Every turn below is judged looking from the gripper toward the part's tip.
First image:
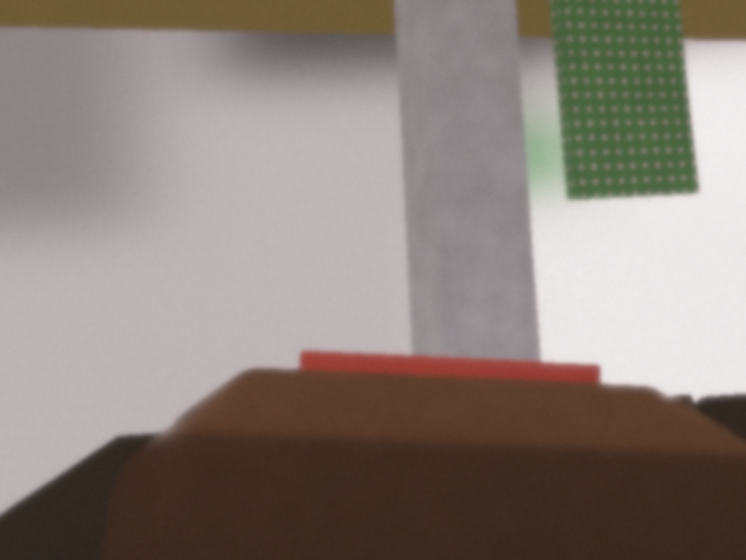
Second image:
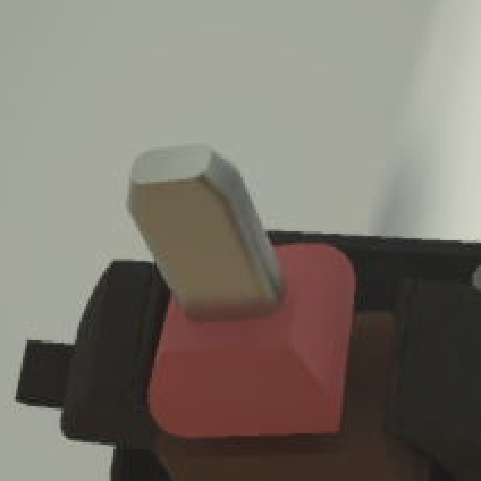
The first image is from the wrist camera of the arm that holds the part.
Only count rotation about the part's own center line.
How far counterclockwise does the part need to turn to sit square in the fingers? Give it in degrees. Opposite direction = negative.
7
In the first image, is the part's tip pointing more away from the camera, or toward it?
away
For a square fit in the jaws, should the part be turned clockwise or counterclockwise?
counterclockwise
